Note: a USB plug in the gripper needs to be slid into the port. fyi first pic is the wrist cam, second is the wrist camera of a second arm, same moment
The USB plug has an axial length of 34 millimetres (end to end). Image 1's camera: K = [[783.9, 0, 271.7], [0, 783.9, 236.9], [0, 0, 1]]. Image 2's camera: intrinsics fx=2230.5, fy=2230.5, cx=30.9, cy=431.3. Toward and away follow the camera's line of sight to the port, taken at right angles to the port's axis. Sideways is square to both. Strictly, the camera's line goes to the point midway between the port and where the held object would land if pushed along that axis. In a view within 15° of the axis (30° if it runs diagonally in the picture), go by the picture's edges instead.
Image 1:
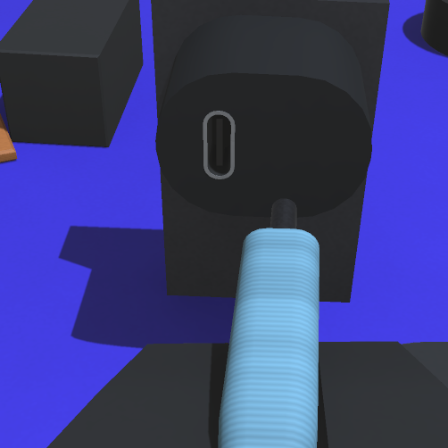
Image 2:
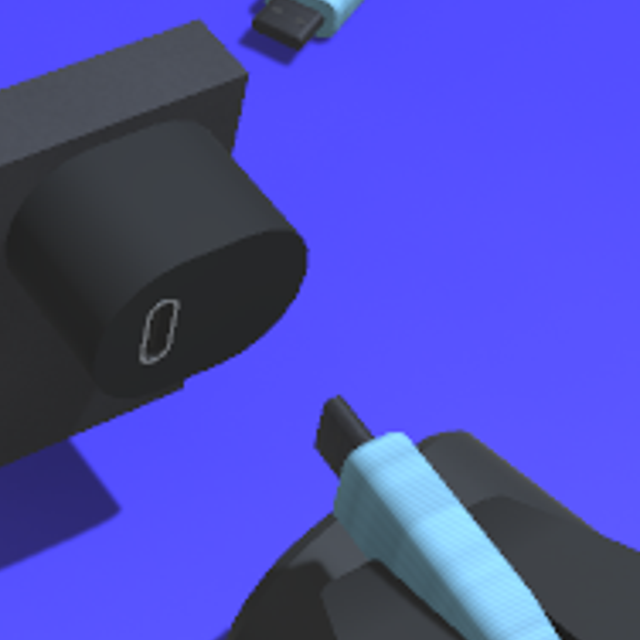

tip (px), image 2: [327, 420]
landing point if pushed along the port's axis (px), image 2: [224, 298]
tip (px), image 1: [284, 230]
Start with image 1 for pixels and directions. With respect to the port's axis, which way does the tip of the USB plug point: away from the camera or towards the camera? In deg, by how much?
0°
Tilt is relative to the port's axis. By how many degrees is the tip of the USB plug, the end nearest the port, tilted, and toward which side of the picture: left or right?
2° to the right
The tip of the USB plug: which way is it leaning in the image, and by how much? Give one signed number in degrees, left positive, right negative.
-2°
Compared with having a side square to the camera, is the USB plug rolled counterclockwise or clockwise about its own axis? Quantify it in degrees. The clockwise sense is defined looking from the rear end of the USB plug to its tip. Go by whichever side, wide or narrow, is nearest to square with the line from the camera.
3° counterclockwise
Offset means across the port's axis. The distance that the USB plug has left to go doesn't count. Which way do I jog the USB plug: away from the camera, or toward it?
away
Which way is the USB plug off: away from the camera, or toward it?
toward
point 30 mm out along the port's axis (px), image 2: [330, 544]
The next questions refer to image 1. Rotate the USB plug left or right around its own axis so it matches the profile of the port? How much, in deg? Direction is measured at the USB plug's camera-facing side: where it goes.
3° right
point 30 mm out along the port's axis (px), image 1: [195, 312]
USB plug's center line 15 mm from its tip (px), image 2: [413, 532]
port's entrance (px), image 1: [219, 145]
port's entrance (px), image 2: [158, 331]
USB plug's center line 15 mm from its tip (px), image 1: [277, 332]
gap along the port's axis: 18 mm
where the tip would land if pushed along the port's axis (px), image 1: [285, 141]
